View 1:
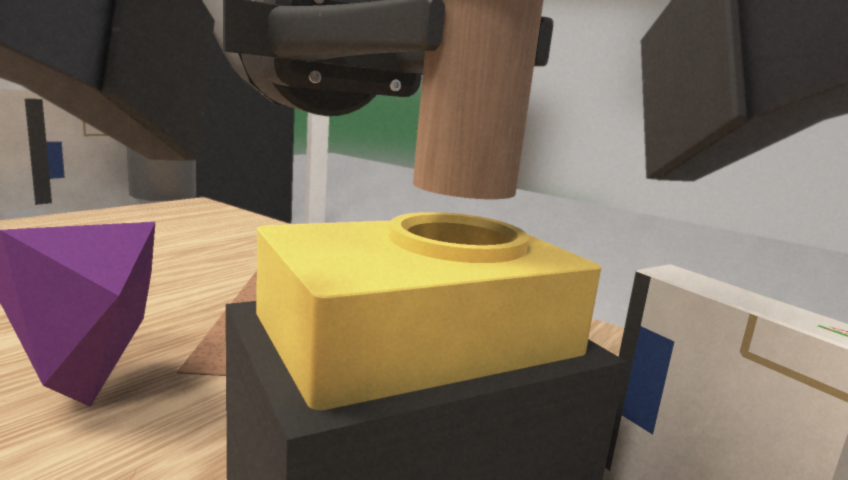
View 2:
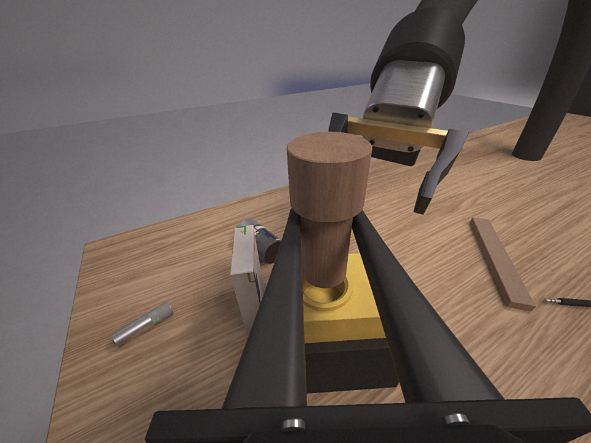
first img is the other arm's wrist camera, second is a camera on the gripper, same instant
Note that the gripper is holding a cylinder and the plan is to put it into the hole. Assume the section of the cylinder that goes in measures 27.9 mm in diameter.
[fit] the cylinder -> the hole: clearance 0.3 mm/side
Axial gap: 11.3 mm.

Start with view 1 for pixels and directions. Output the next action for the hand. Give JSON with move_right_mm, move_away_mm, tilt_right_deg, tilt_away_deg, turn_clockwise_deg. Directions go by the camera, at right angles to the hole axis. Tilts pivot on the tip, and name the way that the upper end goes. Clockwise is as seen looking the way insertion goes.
{"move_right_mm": -0.1, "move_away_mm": 0.2, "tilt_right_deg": 0, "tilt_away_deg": 0, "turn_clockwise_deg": 0}
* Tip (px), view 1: (464, 188)
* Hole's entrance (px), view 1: (459, 228)
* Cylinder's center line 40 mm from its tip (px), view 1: (482, 32)
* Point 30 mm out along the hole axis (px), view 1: (471, 118)
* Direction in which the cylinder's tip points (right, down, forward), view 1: [-0.10, 0.96, 0.26]
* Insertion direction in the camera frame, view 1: [-0.09, 0.96, 0.26]
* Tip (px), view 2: (323, 270)
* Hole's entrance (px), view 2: (323, 282)
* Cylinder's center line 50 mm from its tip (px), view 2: (326, 203)
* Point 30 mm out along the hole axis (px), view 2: (325, 248)
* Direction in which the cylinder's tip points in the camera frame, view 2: [0.03, 0.80, 0.60]
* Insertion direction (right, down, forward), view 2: [0.03, 0.80, 0.60]
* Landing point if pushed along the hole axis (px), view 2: (323, 282)
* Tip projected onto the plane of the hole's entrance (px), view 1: (459, 228)
